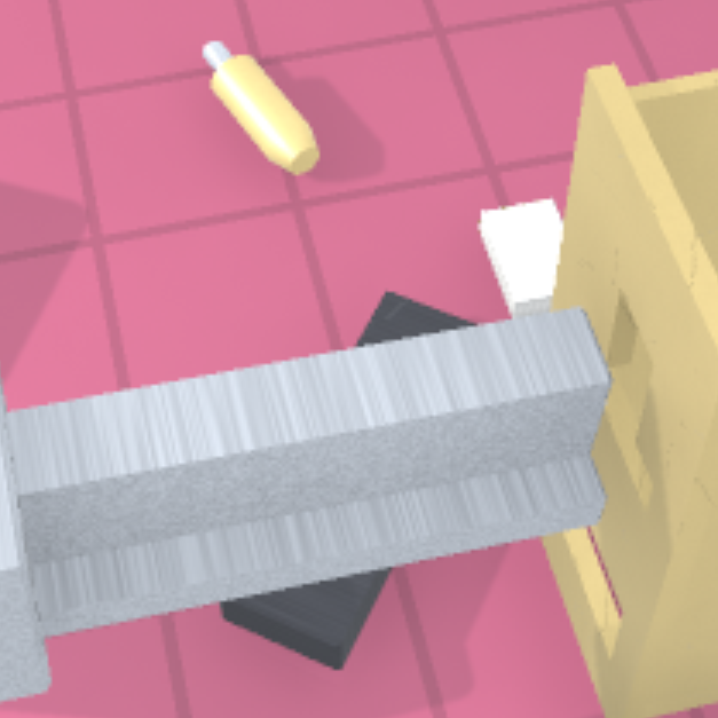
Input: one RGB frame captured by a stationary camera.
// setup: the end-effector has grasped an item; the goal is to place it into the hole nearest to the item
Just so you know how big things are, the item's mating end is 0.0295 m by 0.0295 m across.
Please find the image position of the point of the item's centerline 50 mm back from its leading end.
[270, 455]
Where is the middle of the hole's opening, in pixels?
[624, 381]
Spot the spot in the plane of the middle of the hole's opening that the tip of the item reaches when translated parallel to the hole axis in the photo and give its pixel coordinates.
[623, 387]
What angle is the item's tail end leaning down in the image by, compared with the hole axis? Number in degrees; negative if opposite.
-1.1
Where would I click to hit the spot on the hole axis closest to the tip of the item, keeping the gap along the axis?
[586, 389]
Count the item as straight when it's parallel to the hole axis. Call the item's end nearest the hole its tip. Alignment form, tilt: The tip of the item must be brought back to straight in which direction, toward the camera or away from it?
The tip must be brought back 2.0° toward the camera.
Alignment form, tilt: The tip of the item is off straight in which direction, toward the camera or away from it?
The tip is off straight by 2.0° away from the camera.
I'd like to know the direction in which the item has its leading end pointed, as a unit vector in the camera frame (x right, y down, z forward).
[0.97, -0.16, 0.16]
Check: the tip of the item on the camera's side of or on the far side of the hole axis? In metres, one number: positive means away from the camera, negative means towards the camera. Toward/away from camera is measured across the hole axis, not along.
0.0016
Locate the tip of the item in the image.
[585, 395]
